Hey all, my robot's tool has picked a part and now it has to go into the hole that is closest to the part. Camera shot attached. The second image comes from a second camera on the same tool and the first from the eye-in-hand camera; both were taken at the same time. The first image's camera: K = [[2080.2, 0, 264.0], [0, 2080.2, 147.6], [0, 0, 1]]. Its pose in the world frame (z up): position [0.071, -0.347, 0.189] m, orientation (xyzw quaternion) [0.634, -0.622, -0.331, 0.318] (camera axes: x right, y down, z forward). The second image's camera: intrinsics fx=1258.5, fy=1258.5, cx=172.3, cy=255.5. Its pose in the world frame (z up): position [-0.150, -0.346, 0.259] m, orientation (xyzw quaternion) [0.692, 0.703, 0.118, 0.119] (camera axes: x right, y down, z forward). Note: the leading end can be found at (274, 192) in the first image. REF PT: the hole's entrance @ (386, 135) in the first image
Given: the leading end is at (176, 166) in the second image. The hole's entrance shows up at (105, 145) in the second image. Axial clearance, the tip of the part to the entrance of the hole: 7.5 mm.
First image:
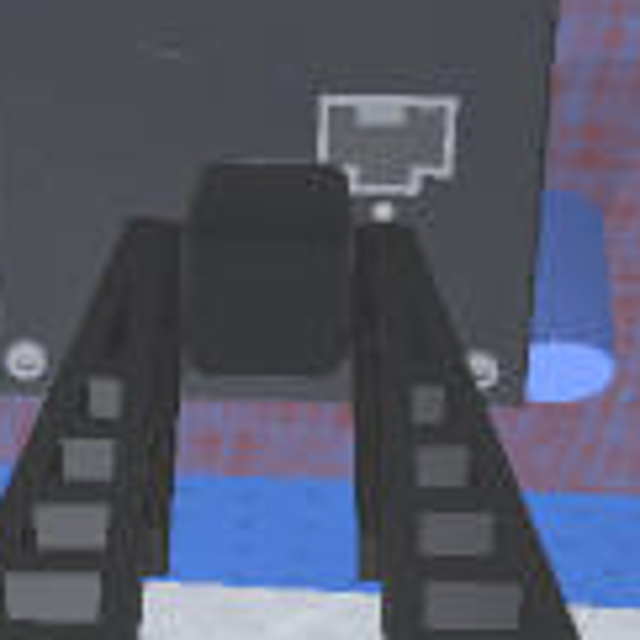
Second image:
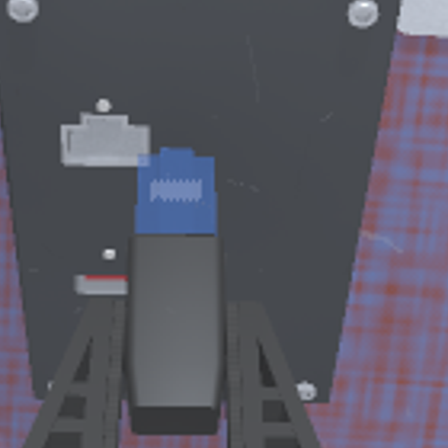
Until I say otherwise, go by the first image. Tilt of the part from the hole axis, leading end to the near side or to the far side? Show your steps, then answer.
Leading end at (274, 192)
30 mm back along its center line: (268, 271)
If it were straight, that would be at (269, 348)
The difference has a component of 71.7 px to the near side
At about 10.15 px/mm, that's 71.7 / 10.15 = 7.1 mm
Its tail end leans asin(7.1 / 30) = 14° that way, so its leading end points to the far side
Answer: Far side

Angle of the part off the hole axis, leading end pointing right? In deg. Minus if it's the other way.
0

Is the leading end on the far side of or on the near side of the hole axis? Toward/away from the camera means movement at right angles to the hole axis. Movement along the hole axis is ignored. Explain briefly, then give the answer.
The first image: leading end at (274, 192), hole at (386, 135)
The second image: leading end at (176, 166), hole at (105, 145)
Let g be the gap along the axis, d the offset away from the first image's camera, and s the offset to the right in the first image
s ≈ -11.4 mm
In the first image it looks 4.7 mm out along the axis: 0.43 g + 0.9 d + 0.06 s = 4.7
In the second image it looks 2.4 mm out along the axis: 0.69 g - 0.72 d + 0.09 s = 2.4
Solving: g = 7.5 mm, d = 2.4 mm
Answer: Far side
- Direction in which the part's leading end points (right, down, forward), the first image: [0.02, -0.21, 0.98]
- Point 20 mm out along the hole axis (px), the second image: (99, 238)
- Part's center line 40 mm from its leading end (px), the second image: (174, 412)
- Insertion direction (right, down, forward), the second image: [0.01, -0.75, 0.66]
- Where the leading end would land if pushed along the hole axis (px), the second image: (176, 133)
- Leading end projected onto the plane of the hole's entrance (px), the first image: (275, 159)

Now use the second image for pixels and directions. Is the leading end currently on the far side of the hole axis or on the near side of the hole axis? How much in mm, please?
Near side, 3.4 mm

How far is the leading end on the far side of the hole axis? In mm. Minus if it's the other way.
-3.4

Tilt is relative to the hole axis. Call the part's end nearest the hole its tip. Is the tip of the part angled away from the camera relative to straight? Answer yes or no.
no

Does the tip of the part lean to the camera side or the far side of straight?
It leans to the camera side, by 14°.
